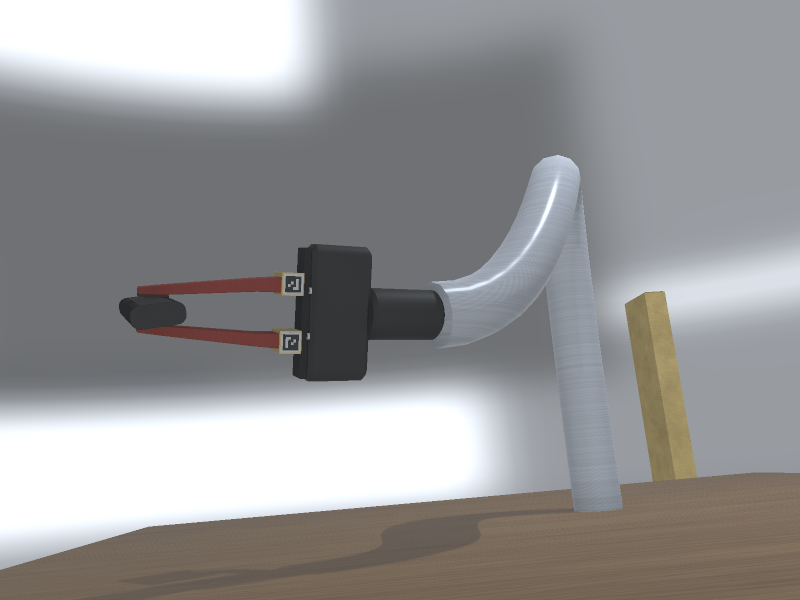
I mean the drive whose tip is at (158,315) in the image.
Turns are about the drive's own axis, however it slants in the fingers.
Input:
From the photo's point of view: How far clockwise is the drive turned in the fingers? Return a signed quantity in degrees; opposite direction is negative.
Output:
-9.3

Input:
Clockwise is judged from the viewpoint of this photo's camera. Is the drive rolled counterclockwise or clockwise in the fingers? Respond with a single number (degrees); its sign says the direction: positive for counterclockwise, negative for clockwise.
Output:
+9.3

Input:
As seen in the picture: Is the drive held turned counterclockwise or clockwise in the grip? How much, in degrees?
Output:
Counterclockwise, 9.3°
